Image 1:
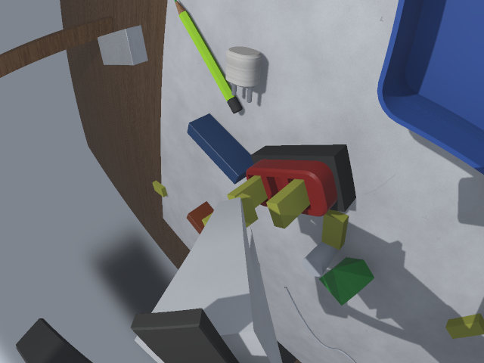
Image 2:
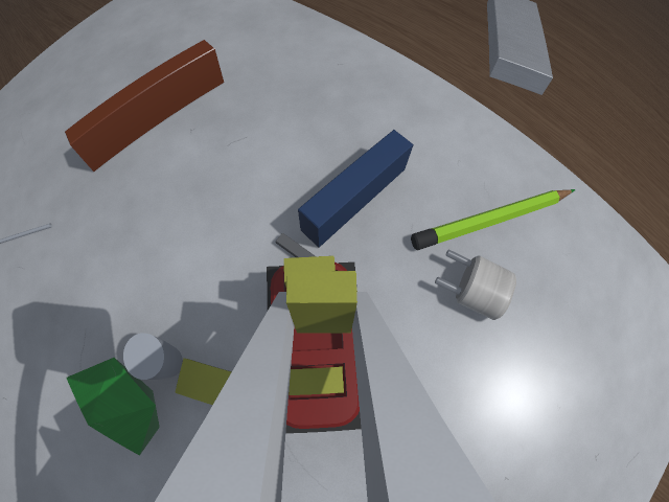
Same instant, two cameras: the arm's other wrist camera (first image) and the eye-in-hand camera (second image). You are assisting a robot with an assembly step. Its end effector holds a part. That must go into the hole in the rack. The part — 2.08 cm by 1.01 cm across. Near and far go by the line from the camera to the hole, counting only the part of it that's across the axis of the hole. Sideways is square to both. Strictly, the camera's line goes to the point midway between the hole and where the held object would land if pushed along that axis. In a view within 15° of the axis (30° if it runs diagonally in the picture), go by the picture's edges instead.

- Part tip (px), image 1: [250, 206]
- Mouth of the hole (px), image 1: [277, 191]
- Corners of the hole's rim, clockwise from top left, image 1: [266, 176], [280, 177], [289, 206], [275, 203]
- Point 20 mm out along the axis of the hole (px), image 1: [261, 204]
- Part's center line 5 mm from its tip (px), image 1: [245, 209]
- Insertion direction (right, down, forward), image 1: [0.69, -0.47, 0.55]
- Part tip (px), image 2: [323, 320]
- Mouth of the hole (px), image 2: [314, 333]
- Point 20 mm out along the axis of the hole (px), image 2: [312, 327]
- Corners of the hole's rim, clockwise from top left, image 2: [285, 318], [341, 315], [343, 348], [286, 351]
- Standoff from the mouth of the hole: 30.2 mm
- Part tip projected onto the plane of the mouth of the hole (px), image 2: [323, 331]
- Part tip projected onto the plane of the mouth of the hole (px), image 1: [275, 186]

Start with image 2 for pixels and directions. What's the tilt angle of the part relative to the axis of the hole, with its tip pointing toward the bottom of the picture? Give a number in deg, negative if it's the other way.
5.9

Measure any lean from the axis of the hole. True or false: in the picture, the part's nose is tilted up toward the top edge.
False

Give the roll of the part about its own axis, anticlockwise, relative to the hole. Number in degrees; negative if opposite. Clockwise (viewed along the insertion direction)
-3.3

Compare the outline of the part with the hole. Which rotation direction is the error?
Clockwise

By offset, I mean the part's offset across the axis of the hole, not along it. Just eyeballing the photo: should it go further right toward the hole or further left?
It should go further left.
